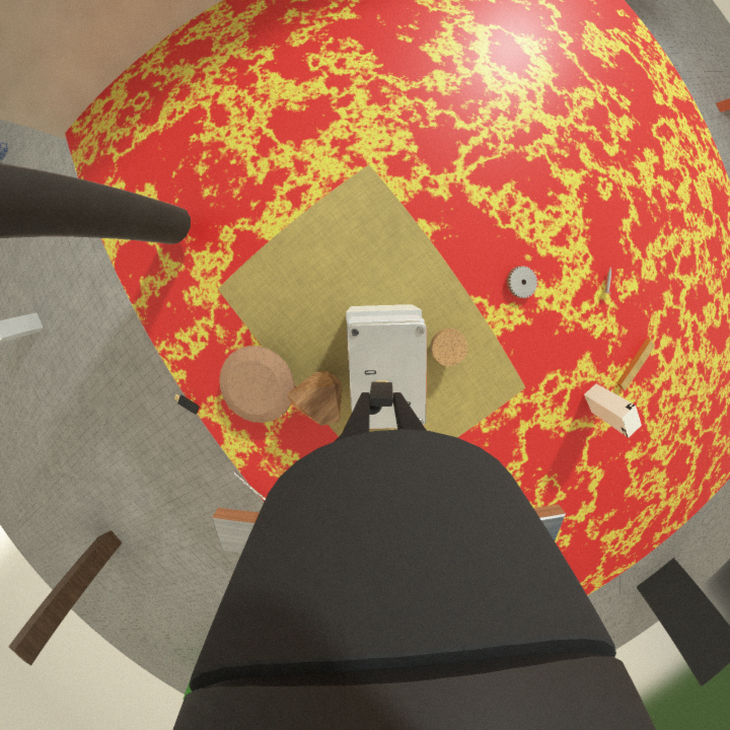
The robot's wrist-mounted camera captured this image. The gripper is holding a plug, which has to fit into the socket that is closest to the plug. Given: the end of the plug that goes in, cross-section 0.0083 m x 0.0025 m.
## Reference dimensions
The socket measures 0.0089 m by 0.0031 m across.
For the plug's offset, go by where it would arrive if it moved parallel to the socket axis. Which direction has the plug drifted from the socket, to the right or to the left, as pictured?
It has drifted to the right.

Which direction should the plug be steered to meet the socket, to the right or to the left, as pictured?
It should be steered to the left.

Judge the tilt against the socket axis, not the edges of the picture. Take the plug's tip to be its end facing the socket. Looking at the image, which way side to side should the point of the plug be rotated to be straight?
Left

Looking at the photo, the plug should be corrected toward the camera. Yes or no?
No

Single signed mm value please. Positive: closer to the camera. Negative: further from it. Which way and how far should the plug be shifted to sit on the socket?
-3
